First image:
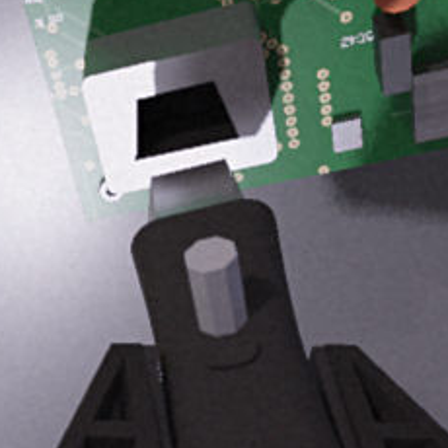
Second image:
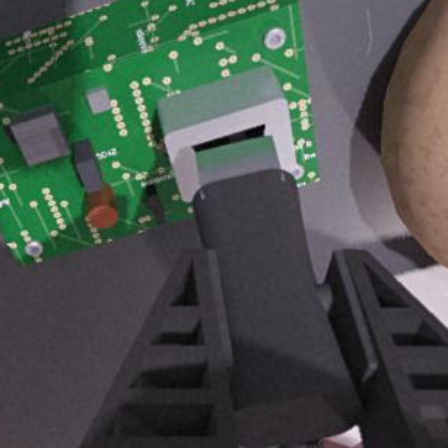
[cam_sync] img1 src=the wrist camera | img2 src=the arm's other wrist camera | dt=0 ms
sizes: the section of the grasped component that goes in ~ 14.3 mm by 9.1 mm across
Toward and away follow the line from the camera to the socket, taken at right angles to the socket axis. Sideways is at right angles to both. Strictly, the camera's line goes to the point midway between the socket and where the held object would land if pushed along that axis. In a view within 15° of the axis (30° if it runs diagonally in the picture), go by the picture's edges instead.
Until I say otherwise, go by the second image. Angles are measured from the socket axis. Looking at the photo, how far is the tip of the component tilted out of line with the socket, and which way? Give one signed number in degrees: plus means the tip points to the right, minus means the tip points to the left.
4°

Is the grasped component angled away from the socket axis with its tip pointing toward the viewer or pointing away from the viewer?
Away

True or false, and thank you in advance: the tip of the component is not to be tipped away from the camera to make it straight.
True

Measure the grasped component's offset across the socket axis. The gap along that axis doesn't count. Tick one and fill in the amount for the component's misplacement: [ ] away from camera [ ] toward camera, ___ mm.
Toward camera, 5.8 mm

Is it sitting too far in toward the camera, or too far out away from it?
Too far in toward the camera

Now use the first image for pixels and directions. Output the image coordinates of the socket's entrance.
[180, 120]

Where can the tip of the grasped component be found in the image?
[192, 192]

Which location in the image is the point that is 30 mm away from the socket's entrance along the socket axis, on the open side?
[189, 246]

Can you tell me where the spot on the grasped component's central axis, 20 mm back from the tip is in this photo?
[213, 286]

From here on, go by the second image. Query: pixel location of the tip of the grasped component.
[236, 162]

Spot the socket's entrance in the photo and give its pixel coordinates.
[232, 153]

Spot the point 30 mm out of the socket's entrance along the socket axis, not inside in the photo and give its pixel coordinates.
[268, 258]

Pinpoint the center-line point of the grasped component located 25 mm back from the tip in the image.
[256, 252]

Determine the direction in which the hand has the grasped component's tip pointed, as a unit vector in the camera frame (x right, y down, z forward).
[0.00, -0.72, 0.69]

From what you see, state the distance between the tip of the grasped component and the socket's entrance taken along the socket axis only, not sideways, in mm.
9.6

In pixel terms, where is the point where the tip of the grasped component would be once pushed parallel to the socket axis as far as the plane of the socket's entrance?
[226, 131]

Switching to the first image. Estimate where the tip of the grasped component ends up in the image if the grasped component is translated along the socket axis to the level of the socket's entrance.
[189, 155]
